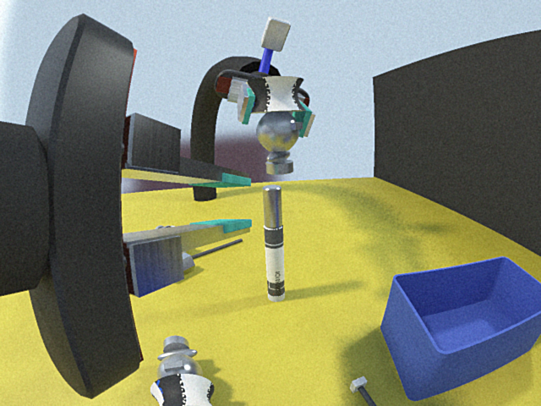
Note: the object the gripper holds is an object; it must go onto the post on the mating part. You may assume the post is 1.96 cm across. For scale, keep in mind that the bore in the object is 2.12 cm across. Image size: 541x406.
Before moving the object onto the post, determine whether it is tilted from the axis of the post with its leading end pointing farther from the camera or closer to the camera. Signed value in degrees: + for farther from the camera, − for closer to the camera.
3
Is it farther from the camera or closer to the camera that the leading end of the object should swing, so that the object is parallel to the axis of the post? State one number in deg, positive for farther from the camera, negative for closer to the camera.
-3
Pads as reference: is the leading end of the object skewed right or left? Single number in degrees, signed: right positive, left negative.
17
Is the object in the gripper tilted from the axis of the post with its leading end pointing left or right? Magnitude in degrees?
Right, 1°
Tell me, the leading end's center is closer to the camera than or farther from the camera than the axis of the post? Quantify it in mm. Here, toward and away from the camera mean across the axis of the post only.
Hard to tell from this view: probably between 44 mm closer and 25 mm closer. I'd look again from closer, or from another side.
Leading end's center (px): [280, 171]
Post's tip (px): [271, 186]
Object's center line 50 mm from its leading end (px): [277, 115]
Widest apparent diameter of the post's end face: 17 px
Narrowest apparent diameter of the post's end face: 4 px
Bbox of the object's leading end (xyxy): [266, 169, 293, 174]
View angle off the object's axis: 78°
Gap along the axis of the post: 20 mm
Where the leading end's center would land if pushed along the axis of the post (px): [280, 193]
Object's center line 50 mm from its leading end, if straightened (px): [277, 115]
